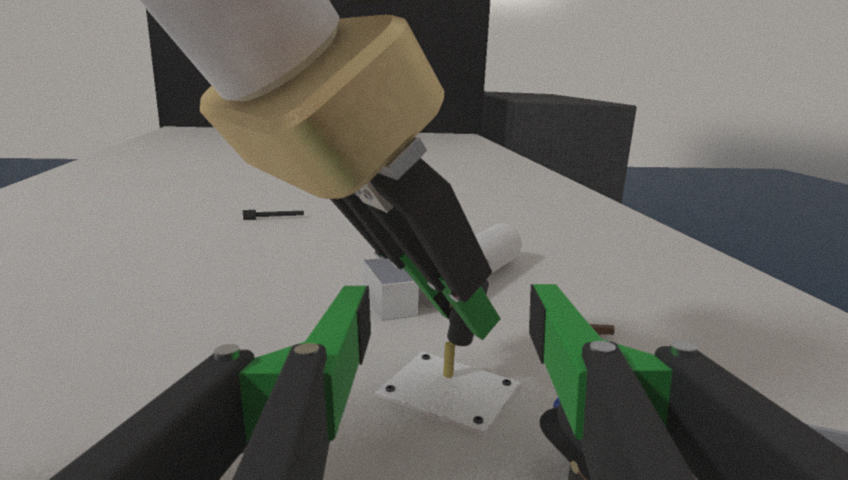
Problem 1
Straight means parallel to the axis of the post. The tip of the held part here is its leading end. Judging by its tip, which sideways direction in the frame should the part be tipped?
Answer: Right

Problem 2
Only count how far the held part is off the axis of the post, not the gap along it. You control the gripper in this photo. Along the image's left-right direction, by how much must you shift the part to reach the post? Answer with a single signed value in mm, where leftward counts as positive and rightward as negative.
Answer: +4.8 mm

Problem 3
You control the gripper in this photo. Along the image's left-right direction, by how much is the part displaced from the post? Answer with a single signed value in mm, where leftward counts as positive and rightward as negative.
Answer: -4.8 mm

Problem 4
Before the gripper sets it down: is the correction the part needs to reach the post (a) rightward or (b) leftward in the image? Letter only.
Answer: b

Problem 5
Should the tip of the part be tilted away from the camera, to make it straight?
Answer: No

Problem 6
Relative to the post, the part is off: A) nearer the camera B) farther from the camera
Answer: A

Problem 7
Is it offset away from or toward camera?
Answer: Toward
